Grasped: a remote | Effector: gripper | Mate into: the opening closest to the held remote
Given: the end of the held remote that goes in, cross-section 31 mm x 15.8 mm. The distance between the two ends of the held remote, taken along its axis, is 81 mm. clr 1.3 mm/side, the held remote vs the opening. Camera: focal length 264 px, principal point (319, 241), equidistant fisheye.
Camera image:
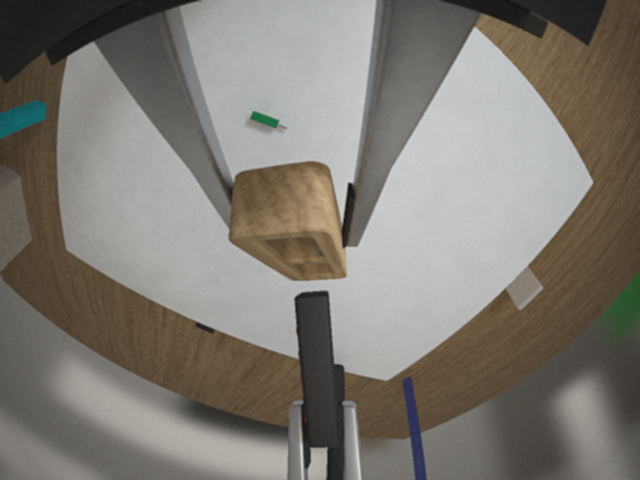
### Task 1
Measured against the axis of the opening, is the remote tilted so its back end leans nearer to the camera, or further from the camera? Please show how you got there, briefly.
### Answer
Tip at (313, 292)
50 mm back along its center line: (320, 385)
If it were straight, that would be at (316, 391)
The difference has a component of 4.0 px further from the camera
At about 0.46 px/mm, that's 4.0 / 0.46 = 8.7 mm
Its back end leans asin(8.7 / 50) = 10° that way, so its tip points nearer to the camera
=> further
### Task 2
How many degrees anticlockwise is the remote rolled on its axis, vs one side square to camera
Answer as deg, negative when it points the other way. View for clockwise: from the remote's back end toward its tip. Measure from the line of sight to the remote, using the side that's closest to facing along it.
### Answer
4
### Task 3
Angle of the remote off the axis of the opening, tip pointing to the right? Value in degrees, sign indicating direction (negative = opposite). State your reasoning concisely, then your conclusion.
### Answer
Tip at (313, 292)
50 mm back along its center line: (320, 385)
If it were straight, that would be at (316, 391)
The difference has a component of 4.8 px to the right
At about 1.98 px/mm, that's 4.8 / 1.98 = 2.4 mm
Its back end leans asin(2.4 / 50) = 3° that way, so its tip points to the left
=> -3
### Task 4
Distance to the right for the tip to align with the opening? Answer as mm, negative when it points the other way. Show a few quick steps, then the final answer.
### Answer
Tip at (313, 292), opening at (314, 270)
Gap along the axis ≈ 13.9 mm
Pushed straight in, it lands at (312, 265)
Its miss has a component of 1.6 px to the left
Scale that way ≈ 1.87 px/mm
Offset = 1.6 / 1.87 = 0.9 mm
=> 0.9
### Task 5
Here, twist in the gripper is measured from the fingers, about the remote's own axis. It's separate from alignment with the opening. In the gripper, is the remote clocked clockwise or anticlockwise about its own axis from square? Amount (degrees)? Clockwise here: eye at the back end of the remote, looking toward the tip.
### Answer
clockwise, 6°
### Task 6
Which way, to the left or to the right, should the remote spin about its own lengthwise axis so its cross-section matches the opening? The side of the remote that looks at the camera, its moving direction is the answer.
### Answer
left
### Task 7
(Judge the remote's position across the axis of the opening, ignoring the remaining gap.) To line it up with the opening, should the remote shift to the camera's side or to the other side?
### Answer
the other side
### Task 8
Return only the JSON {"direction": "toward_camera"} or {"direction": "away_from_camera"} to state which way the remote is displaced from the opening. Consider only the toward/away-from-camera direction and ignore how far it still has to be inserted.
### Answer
{"direction": "toward_camera"}
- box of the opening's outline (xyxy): [290, 263, 333, 276]
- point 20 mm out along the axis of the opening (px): (315, 306)
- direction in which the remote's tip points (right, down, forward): [-0.08, -0.99, 0.13]
